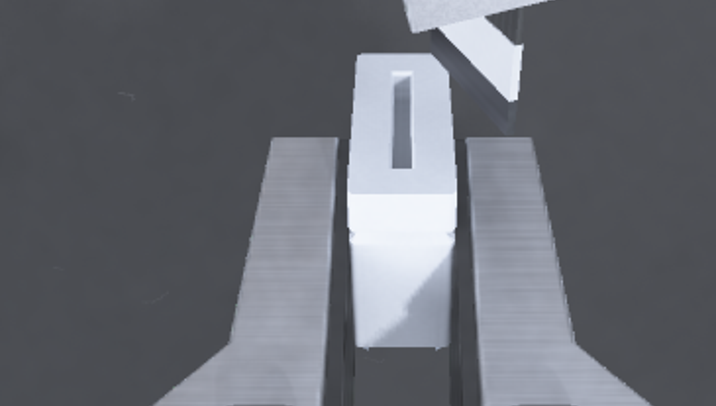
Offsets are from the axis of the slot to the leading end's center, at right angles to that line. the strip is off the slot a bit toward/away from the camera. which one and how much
toward, 2.5 mm

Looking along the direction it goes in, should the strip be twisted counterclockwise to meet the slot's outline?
No.

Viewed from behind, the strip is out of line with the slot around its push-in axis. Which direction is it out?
Counterclockwise

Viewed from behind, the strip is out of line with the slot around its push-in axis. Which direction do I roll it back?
Clockwise

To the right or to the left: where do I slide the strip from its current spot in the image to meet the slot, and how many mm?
To the left, 7.3 mm

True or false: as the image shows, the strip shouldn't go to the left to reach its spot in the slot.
False
